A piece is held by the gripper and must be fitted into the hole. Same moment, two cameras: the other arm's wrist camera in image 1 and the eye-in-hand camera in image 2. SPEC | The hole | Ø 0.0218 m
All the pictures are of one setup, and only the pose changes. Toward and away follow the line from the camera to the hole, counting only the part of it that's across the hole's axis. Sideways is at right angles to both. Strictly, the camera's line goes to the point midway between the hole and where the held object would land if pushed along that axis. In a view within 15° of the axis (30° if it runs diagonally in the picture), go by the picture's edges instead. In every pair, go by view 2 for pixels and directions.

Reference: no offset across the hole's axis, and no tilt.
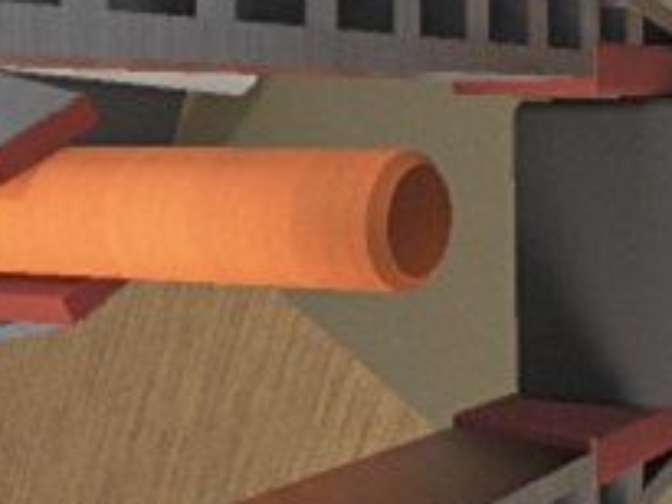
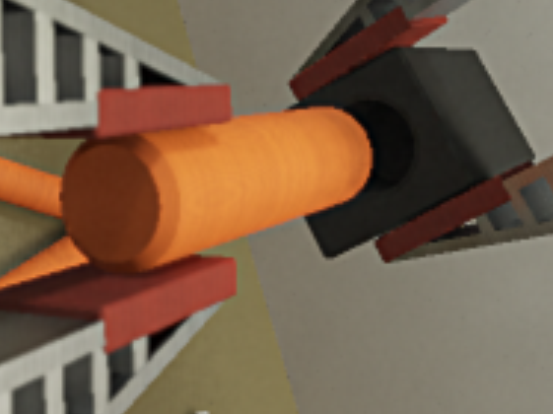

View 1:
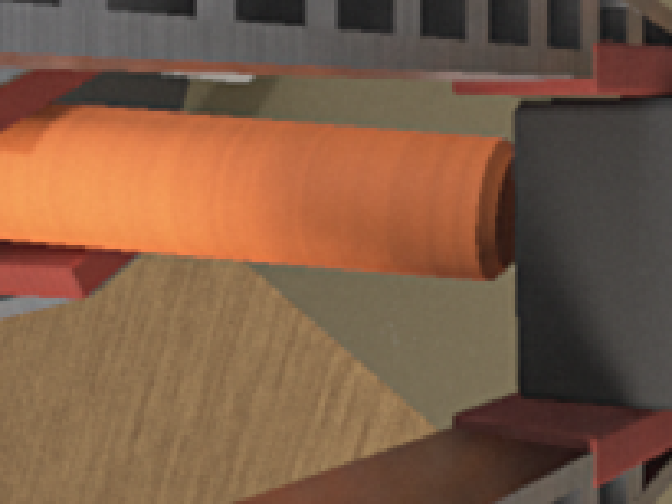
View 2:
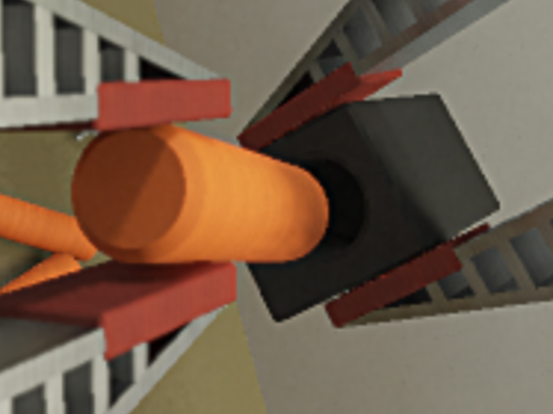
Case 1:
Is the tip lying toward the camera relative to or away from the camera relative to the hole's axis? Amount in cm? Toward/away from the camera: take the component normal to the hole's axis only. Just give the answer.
away, 0.29 cm

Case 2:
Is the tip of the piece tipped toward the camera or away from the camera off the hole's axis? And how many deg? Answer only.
away, 12°

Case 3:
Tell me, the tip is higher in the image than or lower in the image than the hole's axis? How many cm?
higher, 0.10 cm

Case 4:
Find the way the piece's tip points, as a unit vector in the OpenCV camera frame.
[0.34, 0.18, 0.92]

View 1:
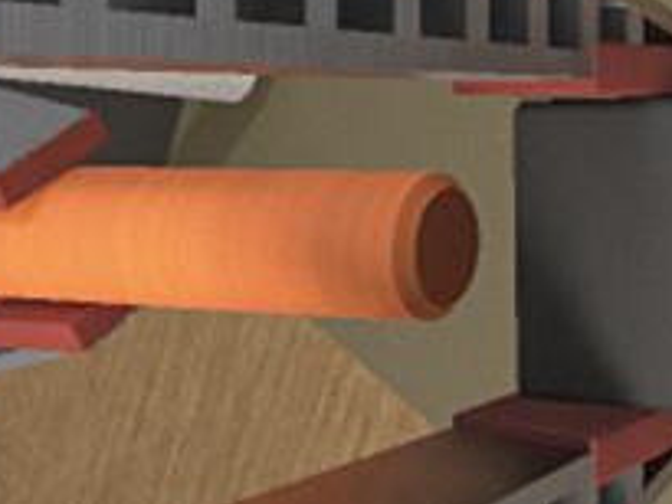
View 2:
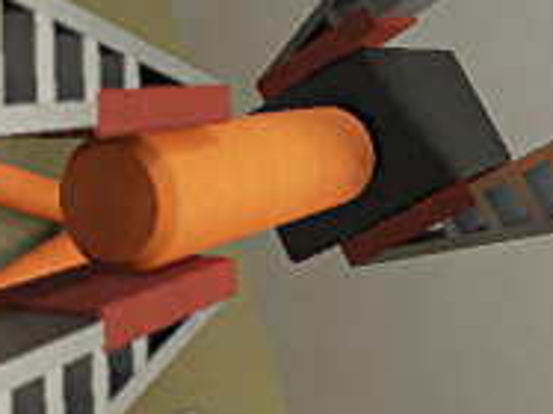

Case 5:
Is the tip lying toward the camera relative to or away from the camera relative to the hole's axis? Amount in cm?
toward, 0.60 cm

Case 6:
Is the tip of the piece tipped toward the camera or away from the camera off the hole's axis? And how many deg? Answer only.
0°

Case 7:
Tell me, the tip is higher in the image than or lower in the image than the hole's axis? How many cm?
lower, 0.12 cm

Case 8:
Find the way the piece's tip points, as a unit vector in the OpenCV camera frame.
[0.49, 0.00, 0.87]

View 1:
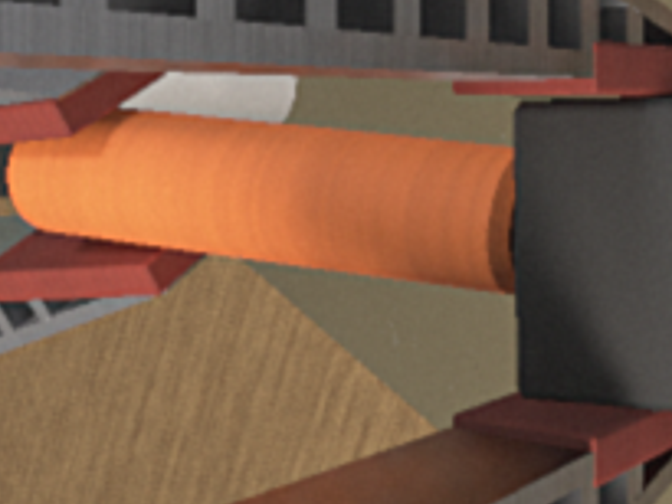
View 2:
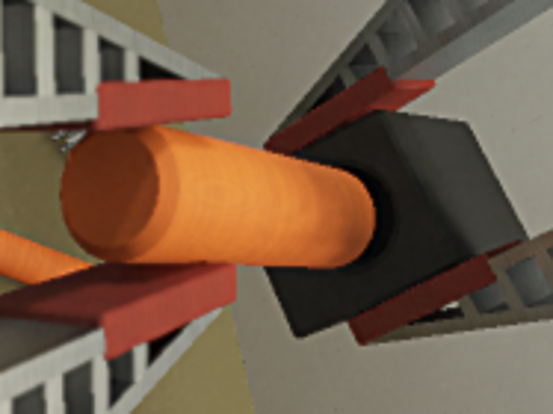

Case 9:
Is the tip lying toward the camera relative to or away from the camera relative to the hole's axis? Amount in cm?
away, 0.03 cm

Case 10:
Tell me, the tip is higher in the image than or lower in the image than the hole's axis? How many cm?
0.00 cm

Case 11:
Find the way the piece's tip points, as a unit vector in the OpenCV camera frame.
[0.49, 0.18, 0.85]

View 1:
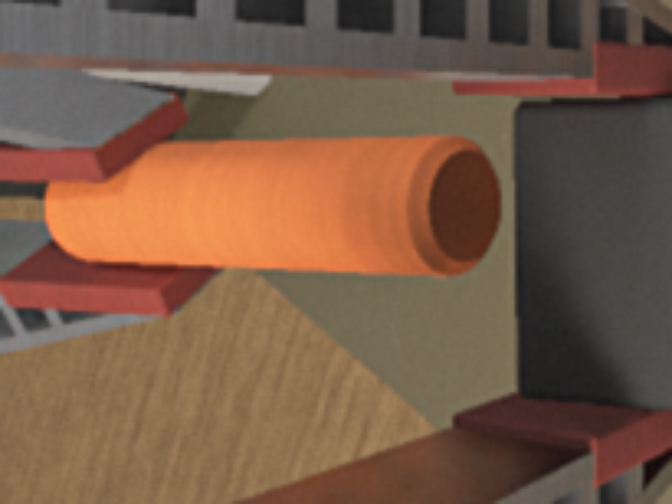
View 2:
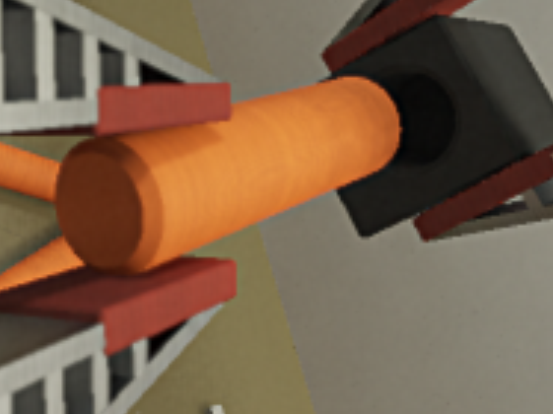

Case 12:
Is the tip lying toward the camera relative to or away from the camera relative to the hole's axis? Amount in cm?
away, 0.41 cm

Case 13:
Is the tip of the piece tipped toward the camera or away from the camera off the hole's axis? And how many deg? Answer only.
toward, 7°

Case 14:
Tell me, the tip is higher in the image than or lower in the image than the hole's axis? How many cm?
higher, 0.07 cm

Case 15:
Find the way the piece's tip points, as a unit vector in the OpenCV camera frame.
[0.58, -0.10, 0.81]
